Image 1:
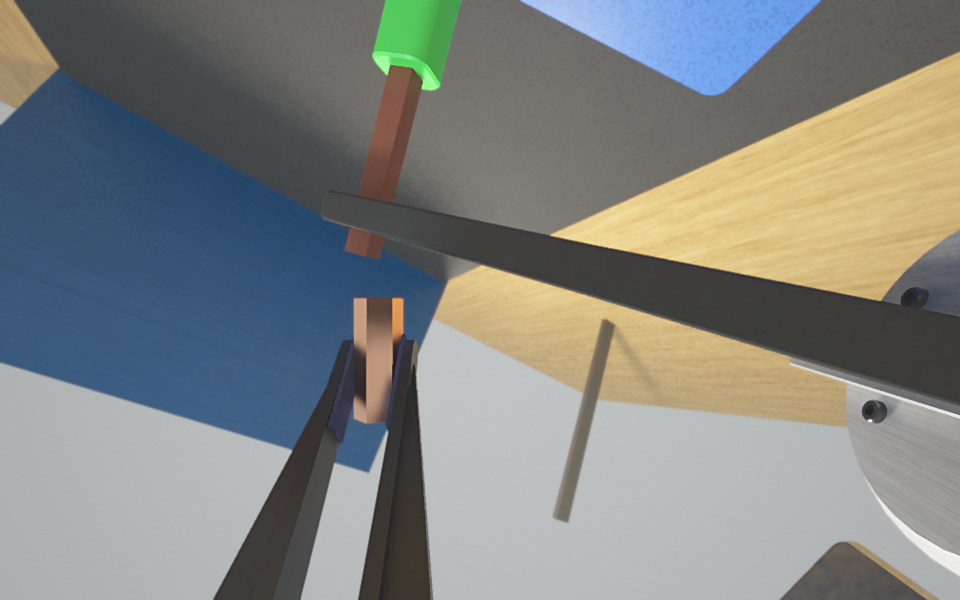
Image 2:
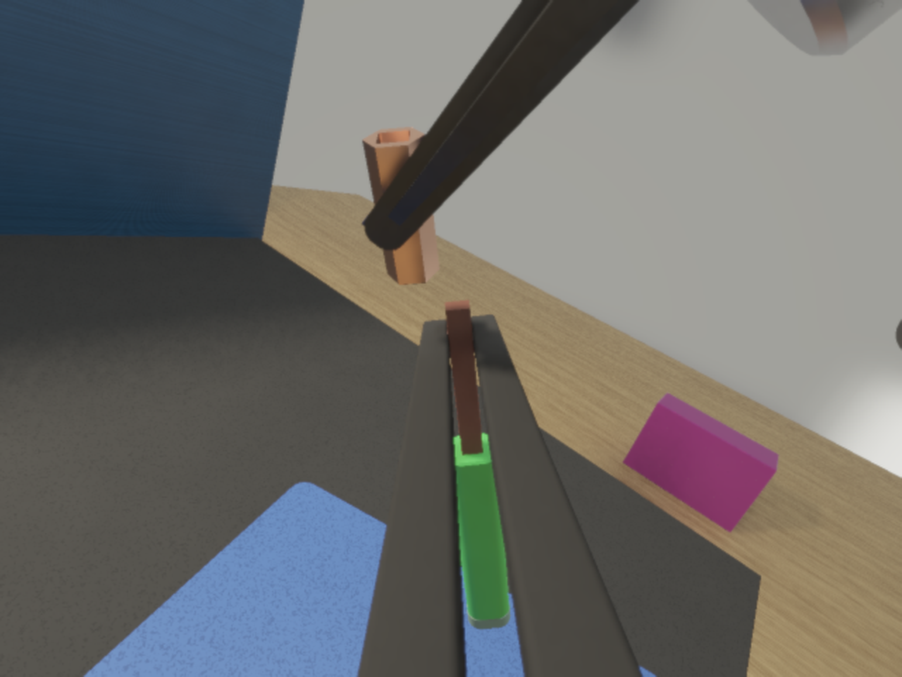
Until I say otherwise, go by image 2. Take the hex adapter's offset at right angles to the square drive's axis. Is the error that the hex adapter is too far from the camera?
No

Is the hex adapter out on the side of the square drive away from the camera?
No

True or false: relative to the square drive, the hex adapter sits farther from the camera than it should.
False

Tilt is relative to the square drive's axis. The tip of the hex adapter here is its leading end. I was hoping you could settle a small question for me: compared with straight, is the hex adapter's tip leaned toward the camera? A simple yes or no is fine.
No

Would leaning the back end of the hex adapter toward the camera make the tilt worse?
Yes

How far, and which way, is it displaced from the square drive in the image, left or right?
10.0 mm left

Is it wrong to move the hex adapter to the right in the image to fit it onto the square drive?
No
